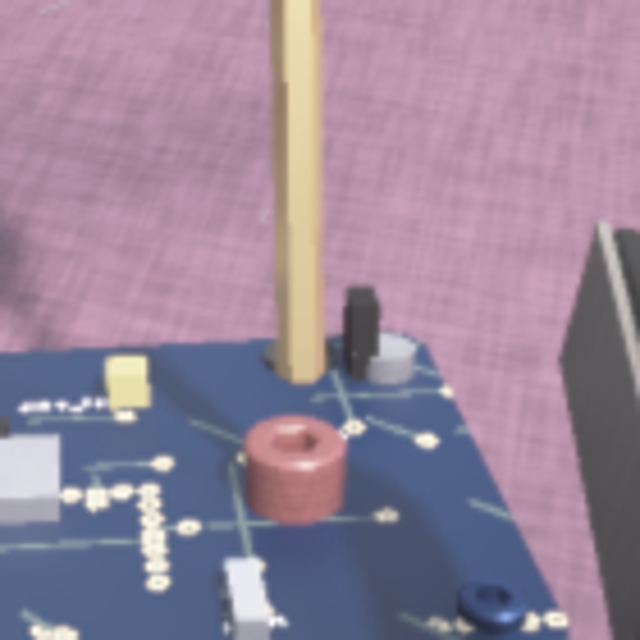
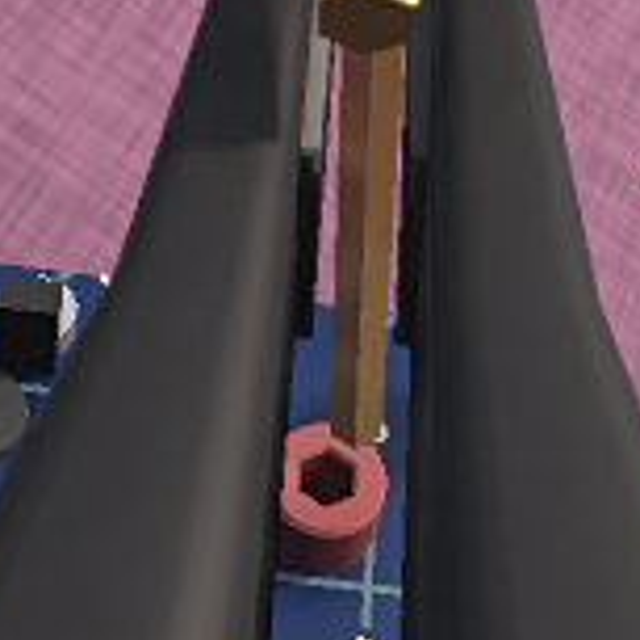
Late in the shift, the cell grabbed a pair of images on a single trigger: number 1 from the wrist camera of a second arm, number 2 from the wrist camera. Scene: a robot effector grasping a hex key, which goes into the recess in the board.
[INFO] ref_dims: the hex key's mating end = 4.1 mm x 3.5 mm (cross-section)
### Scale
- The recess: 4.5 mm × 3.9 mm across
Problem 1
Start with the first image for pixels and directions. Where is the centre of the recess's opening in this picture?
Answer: (294, 438)

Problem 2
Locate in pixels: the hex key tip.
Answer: (300, 376)

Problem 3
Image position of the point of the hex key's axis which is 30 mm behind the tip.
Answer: (295, 24)

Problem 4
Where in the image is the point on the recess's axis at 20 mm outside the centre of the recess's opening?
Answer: (296, 227)

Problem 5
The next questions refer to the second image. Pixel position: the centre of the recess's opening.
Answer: (326, 476)

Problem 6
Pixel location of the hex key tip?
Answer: (356, 425)

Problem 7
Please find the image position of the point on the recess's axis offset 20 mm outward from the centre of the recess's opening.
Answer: (360, 321)

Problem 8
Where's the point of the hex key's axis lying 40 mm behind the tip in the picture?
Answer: (372, 51)

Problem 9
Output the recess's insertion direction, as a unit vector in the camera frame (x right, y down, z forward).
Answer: [-0.10, 0.72, 0.69]

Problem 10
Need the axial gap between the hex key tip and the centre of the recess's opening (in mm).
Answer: 6.9 mm

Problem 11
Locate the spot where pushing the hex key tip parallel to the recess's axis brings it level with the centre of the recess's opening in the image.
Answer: (344, 474)

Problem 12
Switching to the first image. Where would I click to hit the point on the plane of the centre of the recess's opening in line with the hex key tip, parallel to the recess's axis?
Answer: (299, 446)

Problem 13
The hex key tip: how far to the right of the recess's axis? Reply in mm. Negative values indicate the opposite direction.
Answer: +0.5

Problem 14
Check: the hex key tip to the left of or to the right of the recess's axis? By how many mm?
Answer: Right, 0.5 mm

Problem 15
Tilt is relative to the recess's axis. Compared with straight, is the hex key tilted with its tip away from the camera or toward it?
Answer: It's tilted with its tip toward the camera.

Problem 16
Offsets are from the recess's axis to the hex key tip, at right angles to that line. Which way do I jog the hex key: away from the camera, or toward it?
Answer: away

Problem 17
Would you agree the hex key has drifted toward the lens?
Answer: Yes

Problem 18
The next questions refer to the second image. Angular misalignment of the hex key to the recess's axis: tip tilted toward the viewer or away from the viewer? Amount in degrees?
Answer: Away, 1.3°

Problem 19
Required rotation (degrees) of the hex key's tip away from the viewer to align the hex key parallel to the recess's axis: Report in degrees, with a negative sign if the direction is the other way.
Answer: -1.3
